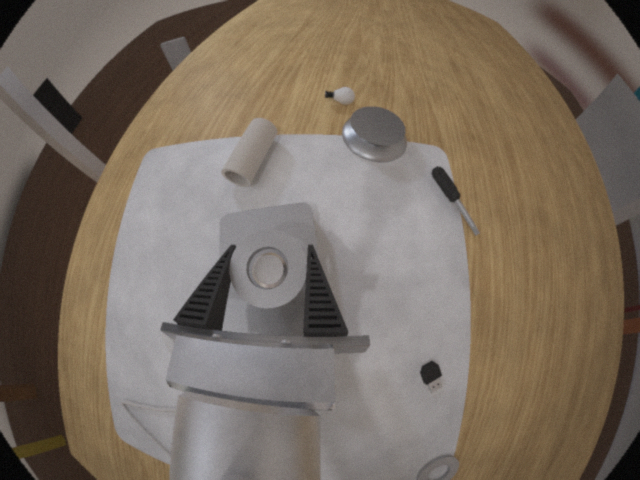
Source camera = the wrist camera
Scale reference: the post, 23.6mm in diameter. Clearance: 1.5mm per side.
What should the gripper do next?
It's lined up and straight, so slide it straight on.
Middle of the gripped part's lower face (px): [268, 269]
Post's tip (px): [268, 269]
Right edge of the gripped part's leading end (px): [307, 269]
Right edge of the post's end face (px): [283, 269]
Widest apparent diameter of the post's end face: 30 px
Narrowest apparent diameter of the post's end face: 29 px
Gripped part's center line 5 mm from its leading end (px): [267, 267]
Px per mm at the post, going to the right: 1.5
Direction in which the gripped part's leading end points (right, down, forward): [0.00, 0.29, 0.96]
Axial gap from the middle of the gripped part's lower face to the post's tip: 2.7 mm
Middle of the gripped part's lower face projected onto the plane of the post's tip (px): [269, 270]
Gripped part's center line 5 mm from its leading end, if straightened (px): [267, 267]
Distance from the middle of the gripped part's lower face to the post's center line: 1.0 mm
